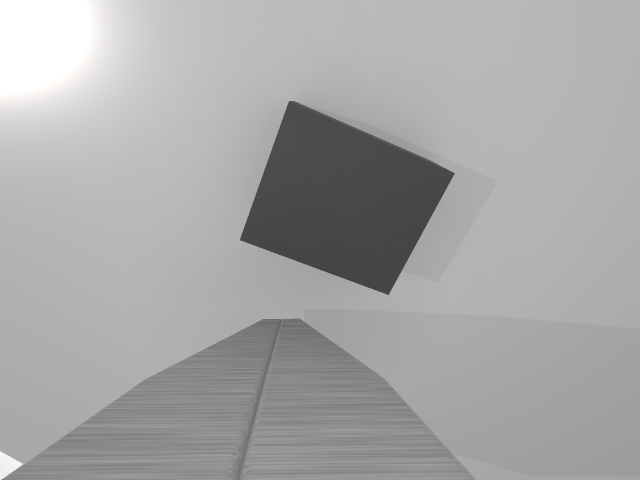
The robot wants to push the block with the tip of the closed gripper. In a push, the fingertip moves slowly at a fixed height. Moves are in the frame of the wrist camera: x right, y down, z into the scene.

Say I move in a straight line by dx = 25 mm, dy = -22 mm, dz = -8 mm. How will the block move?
It slides, and turns counterclockwise by about 30° (seen from above).

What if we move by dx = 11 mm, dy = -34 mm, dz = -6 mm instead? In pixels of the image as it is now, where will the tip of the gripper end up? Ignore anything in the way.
[323, 199]

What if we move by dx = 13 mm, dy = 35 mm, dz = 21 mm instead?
[327, 420]

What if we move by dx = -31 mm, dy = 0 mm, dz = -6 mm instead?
[154, 336]

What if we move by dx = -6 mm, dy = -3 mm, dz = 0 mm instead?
[261, 317]
